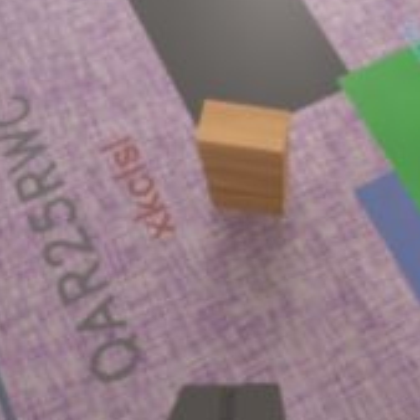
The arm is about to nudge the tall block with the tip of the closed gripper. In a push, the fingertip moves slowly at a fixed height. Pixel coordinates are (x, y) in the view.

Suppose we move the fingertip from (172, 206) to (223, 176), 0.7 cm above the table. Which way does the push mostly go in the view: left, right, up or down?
right

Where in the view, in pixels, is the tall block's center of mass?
(247, 163)

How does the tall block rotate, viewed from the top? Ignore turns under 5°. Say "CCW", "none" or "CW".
CW
